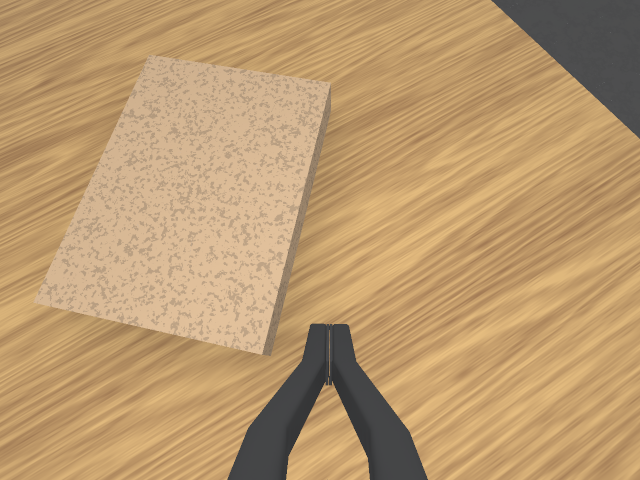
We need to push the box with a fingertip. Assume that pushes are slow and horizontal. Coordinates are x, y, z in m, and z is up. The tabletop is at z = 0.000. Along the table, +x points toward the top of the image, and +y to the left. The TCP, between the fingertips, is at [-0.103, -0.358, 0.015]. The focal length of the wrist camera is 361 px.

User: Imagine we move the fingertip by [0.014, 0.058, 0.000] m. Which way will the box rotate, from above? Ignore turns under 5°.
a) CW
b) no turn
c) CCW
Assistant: a

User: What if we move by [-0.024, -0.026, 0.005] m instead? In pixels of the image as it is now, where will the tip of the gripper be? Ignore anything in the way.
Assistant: [392, 394]

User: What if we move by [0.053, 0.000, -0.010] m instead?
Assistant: [328, 233]

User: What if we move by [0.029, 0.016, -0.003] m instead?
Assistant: [295, 274]

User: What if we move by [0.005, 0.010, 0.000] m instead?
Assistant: [307, 323]
